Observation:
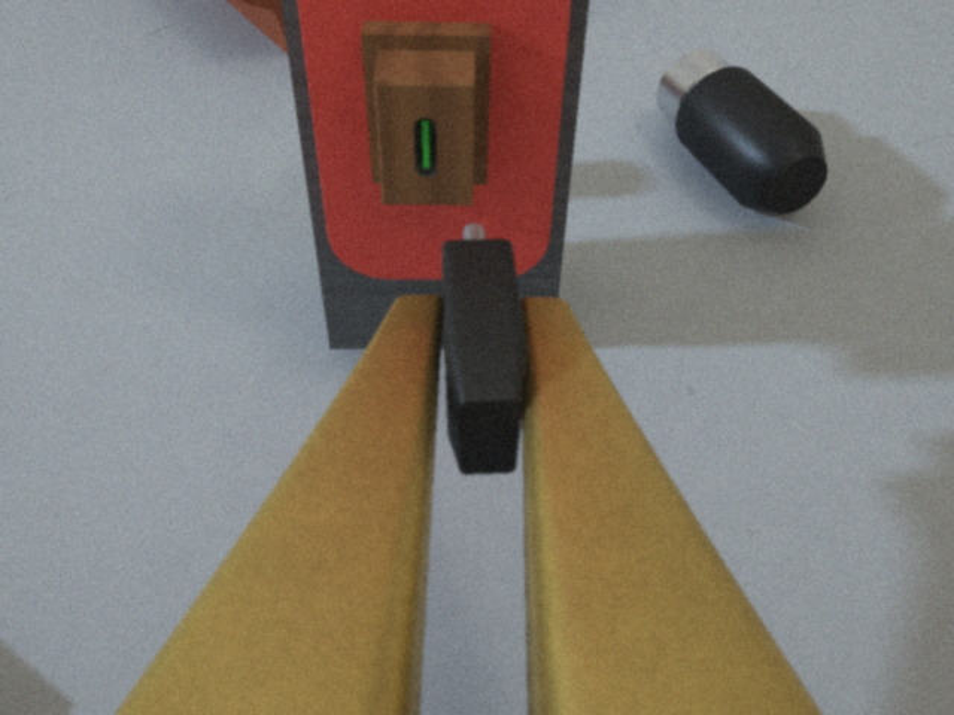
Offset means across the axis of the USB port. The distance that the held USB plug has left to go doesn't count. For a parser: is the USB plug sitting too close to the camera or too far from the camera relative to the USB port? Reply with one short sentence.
It is too far from the camera.
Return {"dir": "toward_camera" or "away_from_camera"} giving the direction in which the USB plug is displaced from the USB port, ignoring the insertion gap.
{"dir": "away_from_camera"}
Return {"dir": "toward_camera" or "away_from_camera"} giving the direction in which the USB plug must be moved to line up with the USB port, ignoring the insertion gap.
{"dir": "toward_camera"}
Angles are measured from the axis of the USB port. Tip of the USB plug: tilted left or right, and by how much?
Left by 3°
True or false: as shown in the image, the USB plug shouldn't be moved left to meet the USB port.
False
